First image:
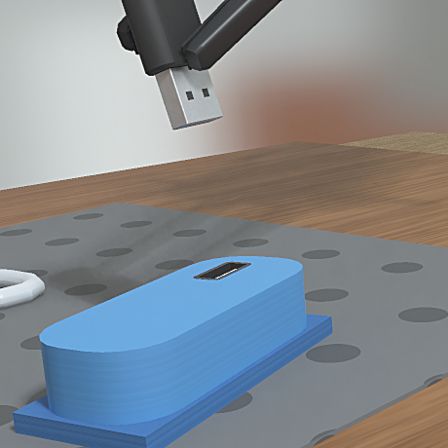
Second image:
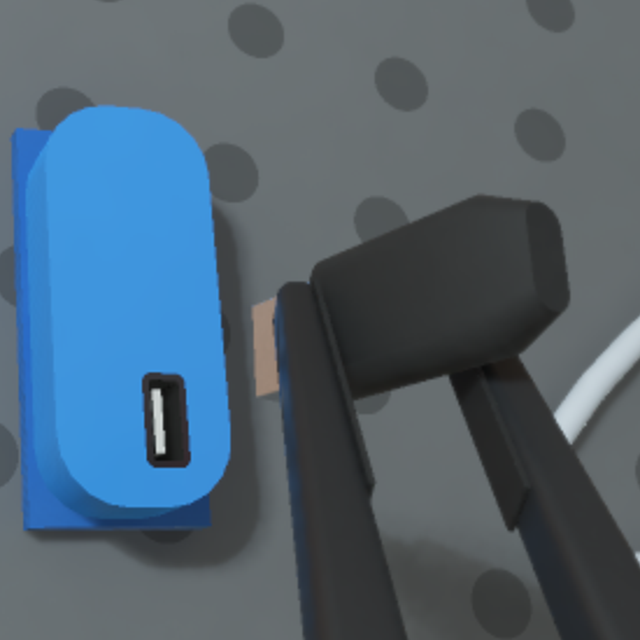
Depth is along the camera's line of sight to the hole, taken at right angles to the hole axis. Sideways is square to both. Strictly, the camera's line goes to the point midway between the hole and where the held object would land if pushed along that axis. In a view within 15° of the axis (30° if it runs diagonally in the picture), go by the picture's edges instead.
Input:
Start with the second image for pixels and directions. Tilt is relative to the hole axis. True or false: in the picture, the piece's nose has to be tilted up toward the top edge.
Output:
False
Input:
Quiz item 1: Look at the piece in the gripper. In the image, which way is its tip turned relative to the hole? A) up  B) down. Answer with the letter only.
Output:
A
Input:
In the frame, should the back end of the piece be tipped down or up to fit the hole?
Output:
up
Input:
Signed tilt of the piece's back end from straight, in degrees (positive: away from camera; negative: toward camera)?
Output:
+14°
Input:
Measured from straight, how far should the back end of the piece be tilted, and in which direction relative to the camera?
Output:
14°, toward the camera
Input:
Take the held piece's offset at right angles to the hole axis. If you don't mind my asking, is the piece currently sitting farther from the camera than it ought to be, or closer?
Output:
farther
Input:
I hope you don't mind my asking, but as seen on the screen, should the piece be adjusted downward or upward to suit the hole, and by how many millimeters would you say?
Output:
Downward, 0.7 mm
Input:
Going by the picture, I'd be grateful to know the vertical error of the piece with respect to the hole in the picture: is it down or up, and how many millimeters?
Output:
Up, 0.7 mm
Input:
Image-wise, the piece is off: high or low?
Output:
High
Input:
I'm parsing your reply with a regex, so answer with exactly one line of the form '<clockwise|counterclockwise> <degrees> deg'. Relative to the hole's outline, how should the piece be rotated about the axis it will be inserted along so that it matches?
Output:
counterclockwise 4 deg
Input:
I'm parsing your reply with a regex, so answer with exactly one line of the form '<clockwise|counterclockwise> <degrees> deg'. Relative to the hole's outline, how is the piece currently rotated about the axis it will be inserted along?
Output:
clockwise 4 deg
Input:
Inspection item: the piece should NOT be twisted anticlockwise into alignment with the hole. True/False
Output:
False
